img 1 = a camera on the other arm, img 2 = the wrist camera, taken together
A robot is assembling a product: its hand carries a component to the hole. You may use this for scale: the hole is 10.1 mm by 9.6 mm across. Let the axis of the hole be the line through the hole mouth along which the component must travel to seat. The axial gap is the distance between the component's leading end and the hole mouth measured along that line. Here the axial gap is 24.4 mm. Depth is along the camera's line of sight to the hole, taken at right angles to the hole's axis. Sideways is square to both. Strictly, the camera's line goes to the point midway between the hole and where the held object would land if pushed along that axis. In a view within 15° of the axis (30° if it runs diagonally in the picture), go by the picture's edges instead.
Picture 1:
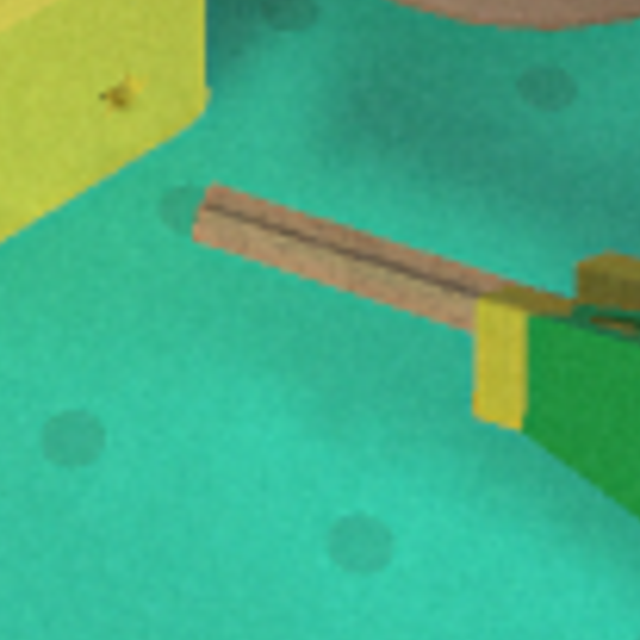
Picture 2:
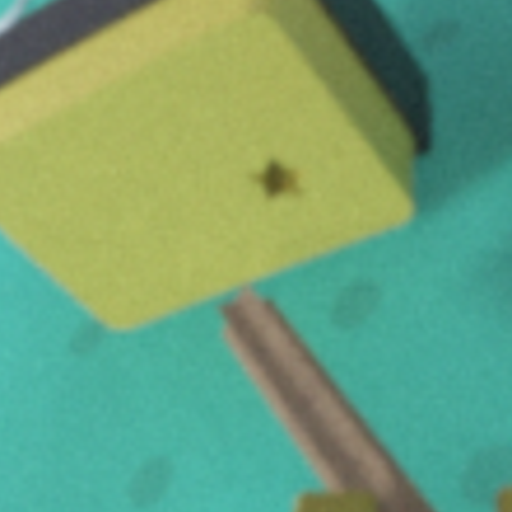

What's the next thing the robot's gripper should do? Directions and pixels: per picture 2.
Tilt the component's tail end 26° to the left and 19° further from the camera, pivoting on its tip. Turn it 26° anticlockwise, as seen from its tail end. Move the component 3.4 mm to the right and 2.5 mm nearer to the camera. Then slide it straight in.
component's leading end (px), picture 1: (200, 211)
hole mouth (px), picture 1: (123, 94)
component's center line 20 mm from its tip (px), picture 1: (332, 254)
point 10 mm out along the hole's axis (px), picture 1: (163, 135)
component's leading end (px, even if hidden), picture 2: (242, 309)
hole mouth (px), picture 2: (279, 180)
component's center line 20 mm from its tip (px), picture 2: (299, 389)
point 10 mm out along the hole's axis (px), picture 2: (274, 227)
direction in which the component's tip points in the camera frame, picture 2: [-0.50, -0.56, 0.67]
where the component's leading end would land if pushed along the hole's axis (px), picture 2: (256, 189)
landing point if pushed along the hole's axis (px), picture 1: (101, 107)

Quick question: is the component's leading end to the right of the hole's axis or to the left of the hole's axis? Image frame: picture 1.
left

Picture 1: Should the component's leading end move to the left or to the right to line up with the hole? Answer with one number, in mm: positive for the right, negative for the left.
3.8
